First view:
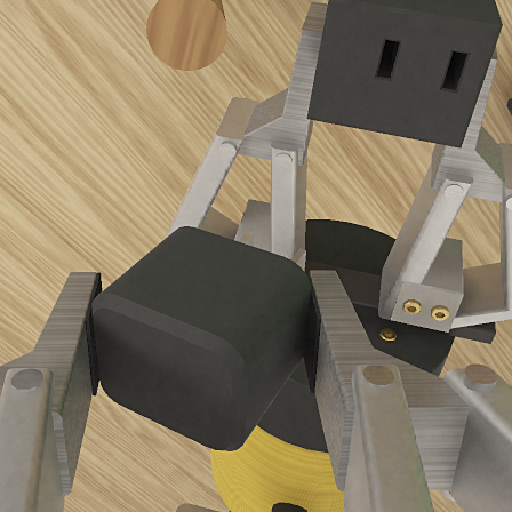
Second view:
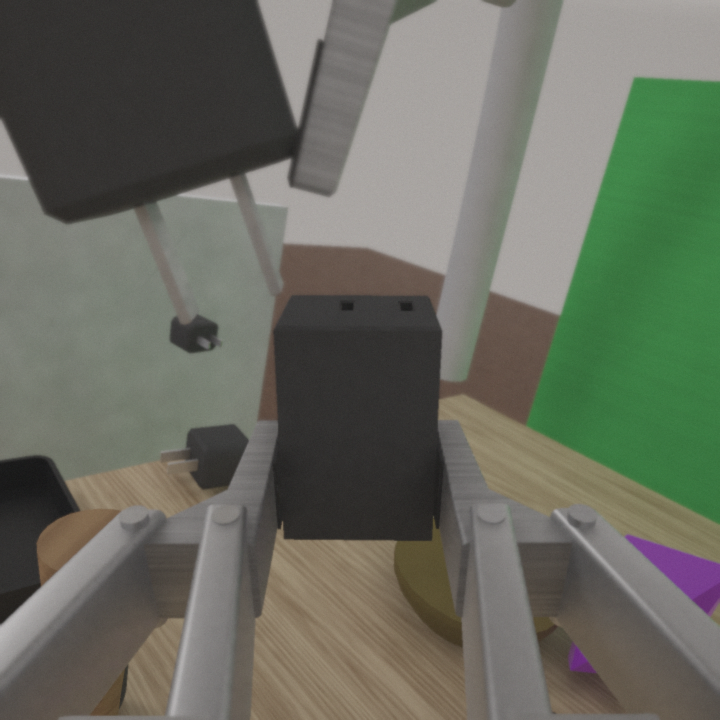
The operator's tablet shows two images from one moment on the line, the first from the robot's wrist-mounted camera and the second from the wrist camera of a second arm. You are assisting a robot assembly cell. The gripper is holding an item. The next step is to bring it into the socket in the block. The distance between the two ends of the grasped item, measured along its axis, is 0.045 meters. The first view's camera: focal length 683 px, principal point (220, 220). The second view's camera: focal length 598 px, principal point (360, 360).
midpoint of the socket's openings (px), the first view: (421, 66)
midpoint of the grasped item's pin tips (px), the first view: (276, 252)
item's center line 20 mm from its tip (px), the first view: (231, 301)
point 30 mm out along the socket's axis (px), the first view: (421, 135)
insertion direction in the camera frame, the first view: [0.23, -0.55, 0.80]
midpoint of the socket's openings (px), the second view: (376, 305)
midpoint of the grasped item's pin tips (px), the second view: (234, 305)
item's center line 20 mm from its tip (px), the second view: (180, 160)
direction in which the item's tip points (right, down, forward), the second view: [0.29, 0.91, 0.31]
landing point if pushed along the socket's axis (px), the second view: (240, 380)
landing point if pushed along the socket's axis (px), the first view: (284, 223)

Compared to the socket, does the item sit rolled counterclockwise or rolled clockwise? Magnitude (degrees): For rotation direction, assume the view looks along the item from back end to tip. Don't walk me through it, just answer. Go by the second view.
6° counterclockwise

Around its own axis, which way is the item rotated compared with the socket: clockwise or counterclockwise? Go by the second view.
counterclockwise

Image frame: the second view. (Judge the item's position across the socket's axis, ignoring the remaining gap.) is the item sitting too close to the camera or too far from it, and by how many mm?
too close to the camera, 41.0 mm

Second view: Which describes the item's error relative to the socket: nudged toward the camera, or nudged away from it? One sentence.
It's nudged toward the camera.

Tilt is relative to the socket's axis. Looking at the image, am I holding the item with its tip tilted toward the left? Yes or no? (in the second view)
No

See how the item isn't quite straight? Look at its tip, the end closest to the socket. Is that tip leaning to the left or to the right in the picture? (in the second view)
Right

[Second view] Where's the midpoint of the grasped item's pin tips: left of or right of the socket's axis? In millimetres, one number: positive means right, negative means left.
-23.9

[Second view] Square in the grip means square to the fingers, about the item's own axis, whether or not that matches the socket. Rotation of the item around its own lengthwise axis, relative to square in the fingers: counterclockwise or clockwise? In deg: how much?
0°

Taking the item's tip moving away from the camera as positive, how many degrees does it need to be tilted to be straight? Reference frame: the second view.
2°

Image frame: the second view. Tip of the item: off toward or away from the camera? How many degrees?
Toward, 2°

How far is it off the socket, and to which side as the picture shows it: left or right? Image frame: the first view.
22.1 mm to the left

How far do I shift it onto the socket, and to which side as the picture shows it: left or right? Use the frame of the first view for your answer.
22.1 mm to the right
